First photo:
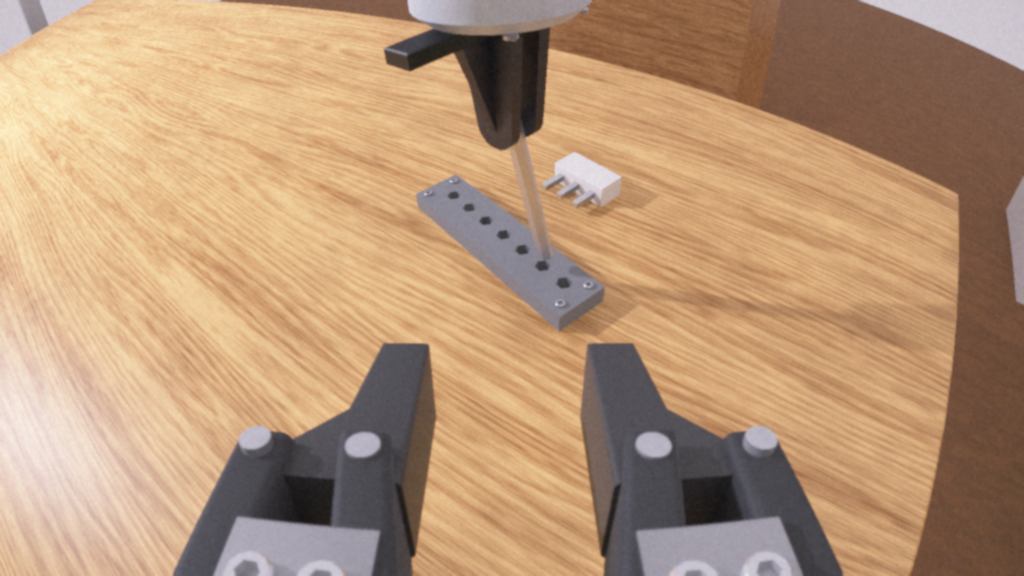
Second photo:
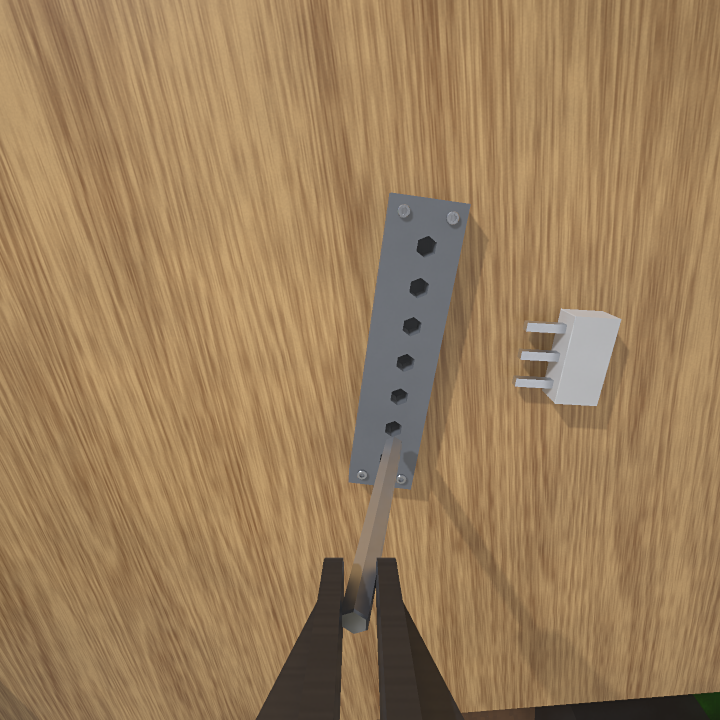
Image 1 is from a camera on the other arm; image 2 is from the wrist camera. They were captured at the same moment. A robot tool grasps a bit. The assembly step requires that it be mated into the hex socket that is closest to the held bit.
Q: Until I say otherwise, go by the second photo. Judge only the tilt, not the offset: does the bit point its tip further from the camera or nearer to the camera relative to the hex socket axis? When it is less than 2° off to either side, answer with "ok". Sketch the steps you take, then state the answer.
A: Tip at (393, 443)
50 mm back along its center line: (375, 523)
If it were straight, that would be at (405, 532)
The difference has a component of 10.0 px nearer to the camera
At about 2.66 px/mm, that's 10.0 / 2.66 = 3.8 mm
Its tail end leans asin(3.8 / 50) = 4° that way, so its tip points further from the camera
Answer: Further
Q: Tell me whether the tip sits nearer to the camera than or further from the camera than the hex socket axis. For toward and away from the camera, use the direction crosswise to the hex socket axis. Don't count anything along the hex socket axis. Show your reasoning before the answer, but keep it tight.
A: The second photo: tip at (393, 443), hex socket at (393, 429)
The first photo: tip at (545, 255), hex socket at (542, 265)
Let g be the gap along the axis, d the offset away from the second photo's camera, and s the offset to the right in the second photo
s ≈ -0.6 mm
In the second photo it looks 6.1 mm out along the axis: 0.5 g + 0.87 d = 6.1
In the first photo it looks 4.8 mm out along the axis: 0.72 g - 0.39 d + 0.58 s = 4.8
Solving: g = 8.3 mm, d = 2.2 mm
Answer: Further
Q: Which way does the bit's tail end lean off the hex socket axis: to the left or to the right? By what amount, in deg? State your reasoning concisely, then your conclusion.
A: Tip at (393, 443)
50 mm back along its center line: (375, 523)
If it were straight, that would be at (405, 532)
The difference has a component of 28.4 px to the left
At about 3.32 px/mm, that's 28.4 / 3.32 = 8.6 mm
Its tail end leans asin(8.6 / 50) = 10° that way, so its tip points to the right
Answer: 10° left
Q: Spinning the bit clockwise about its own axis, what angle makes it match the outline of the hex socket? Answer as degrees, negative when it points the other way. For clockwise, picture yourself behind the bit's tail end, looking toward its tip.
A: 8
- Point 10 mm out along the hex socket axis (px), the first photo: (542, 250)
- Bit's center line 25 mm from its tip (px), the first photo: (536, 219)
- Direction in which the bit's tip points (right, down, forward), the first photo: [0.21, 0.59, 0.78]
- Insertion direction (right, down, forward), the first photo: [0.05, 0.68, 0.73]
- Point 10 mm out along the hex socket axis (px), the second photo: (395, 441)
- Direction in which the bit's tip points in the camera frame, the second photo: [0.19, -0.29, 0.94]
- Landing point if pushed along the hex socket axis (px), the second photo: (392, 433)
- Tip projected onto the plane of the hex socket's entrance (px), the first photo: (545, 268)
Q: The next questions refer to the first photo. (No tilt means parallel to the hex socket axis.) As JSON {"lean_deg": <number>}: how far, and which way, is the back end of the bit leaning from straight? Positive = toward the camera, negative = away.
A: {"lean_deg": 6}
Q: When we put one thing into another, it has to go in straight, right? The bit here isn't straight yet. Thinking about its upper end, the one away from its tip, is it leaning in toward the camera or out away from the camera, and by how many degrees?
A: In toward the camera, 6 degrees.
